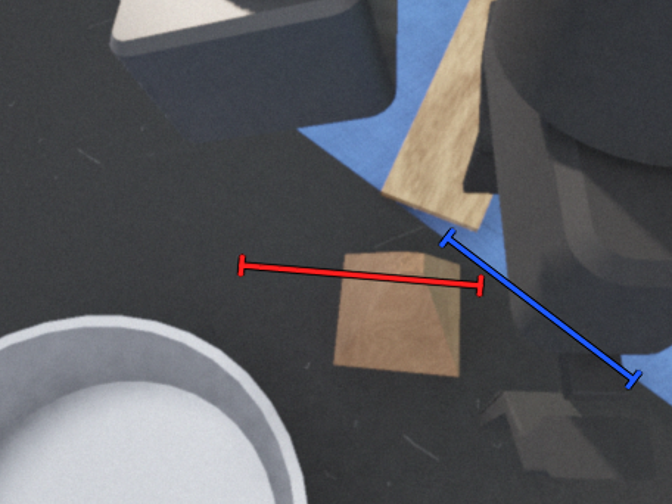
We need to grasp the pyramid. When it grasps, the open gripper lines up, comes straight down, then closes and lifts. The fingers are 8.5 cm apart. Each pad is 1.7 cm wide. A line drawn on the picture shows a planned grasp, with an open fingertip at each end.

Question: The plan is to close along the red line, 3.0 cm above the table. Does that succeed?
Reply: Yes.
